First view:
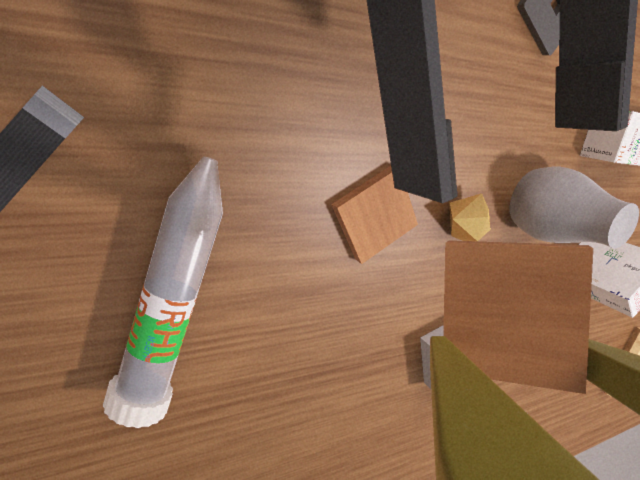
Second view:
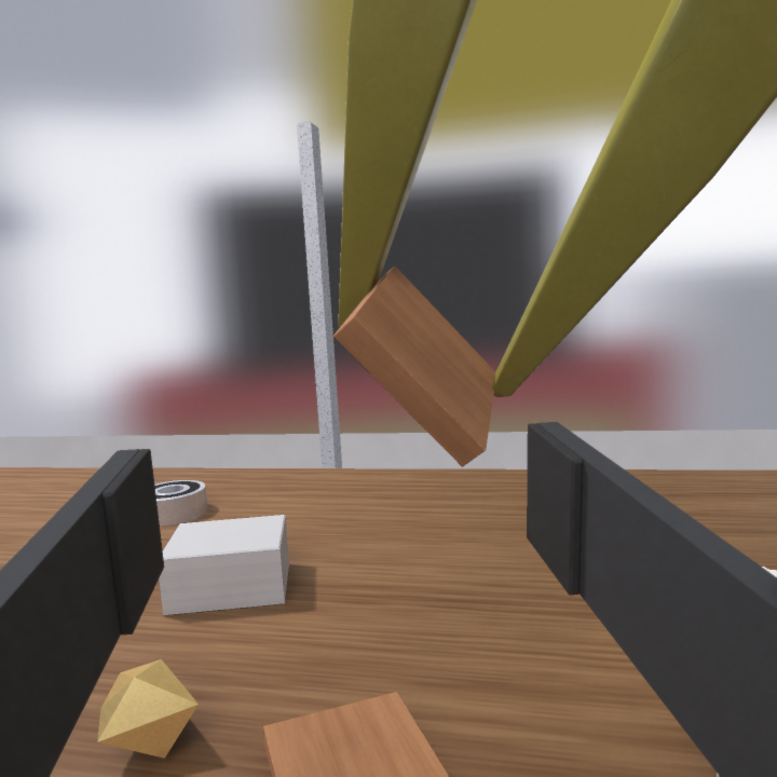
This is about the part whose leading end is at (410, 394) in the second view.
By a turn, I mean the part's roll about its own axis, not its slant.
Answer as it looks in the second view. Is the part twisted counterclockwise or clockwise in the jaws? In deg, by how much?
clockwise, 25.7°
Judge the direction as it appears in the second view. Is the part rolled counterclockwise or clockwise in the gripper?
clockwise
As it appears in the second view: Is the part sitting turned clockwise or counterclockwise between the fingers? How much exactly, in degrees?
clockwise, 25.7°
